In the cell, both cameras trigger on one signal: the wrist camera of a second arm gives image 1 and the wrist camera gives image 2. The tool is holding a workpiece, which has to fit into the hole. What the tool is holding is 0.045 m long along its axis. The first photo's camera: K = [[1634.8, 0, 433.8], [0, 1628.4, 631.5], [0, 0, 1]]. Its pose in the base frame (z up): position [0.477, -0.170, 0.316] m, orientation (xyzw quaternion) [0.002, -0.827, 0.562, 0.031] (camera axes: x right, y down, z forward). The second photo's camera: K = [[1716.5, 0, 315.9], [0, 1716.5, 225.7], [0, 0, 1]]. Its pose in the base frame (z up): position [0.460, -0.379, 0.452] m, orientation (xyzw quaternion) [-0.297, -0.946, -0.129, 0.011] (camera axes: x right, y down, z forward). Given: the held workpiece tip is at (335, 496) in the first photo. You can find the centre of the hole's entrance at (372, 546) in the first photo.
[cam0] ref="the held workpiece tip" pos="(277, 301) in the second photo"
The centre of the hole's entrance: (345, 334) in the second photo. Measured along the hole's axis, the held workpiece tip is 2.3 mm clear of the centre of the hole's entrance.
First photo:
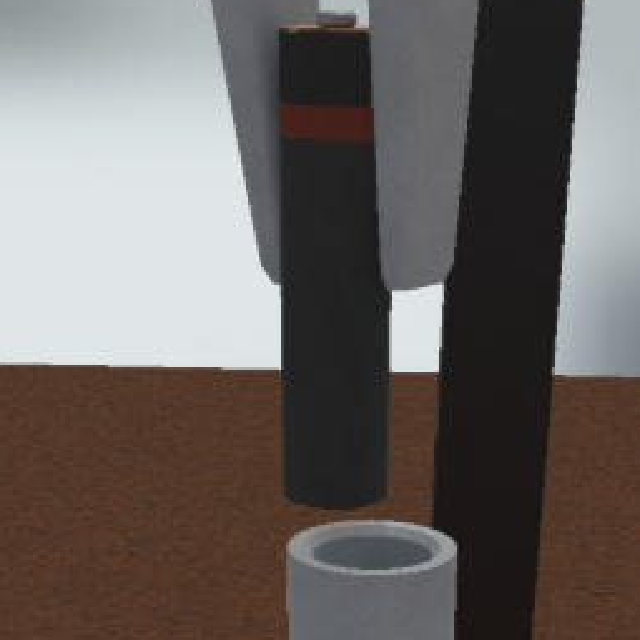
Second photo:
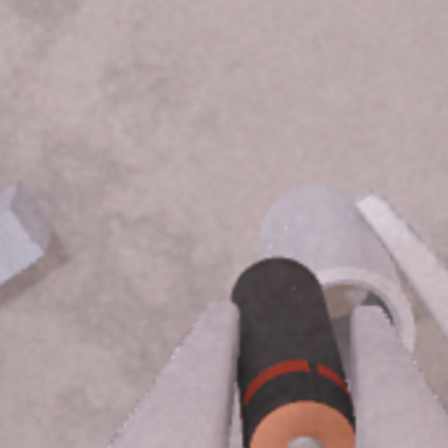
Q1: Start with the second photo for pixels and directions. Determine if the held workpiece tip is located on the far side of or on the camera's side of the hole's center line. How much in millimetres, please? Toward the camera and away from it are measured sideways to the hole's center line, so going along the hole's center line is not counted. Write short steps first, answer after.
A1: The second photo: tip at (277, 301), hole at (345, 334)
The first photo: tip at (335, 496), hole at (372, 546)
Let g be the gap along the axis, d the offset away from the second photo's camera, and s the offset to the right in the second photo
s ≈ -6.6 mm
In the second photo it looks -5.7 mm out along the axis: 0.33 g + 0.94 d + 0.05 s = -5.7
In the first photo it looks 5.0 mm out along the axis: 0.95 g - 0.3 d - 0.12 s = 5.0
Solving: g = 2.4 mm, d = -6.5 mm
So: camera's side, 6.5 mm
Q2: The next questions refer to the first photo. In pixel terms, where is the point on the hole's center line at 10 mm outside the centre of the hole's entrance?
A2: (373, 445)
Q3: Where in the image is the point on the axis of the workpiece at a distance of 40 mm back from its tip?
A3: (336, 73)
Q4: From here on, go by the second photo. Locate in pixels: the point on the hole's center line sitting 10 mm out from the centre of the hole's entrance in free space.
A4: (353, 364)
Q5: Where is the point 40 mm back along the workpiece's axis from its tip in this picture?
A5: (300, 435)
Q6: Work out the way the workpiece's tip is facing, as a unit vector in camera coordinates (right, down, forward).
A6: [-0.08, -0.26, 0.96]
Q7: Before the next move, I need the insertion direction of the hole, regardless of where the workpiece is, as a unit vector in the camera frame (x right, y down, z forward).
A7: [-0.08, -0.26, 0.96]
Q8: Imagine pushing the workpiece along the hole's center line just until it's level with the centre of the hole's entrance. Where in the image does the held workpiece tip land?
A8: (275, 295)
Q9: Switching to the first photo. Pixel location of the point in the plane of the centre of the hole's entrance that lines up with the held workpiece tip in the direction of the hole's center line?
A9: (335, 518)
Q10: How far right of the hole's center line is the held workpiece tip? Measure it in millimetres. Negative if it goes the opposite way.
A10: -3.6
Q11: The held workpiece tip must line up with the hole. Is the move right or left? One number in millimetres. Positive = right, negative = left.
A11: 3.6
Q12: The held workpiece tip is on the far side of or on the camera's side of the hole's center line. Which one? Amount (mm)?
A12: far side, 8.5 mm
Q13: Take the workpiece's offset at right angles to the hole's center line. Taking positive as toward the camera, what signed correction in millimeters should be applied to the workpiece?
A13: +8.5 mm
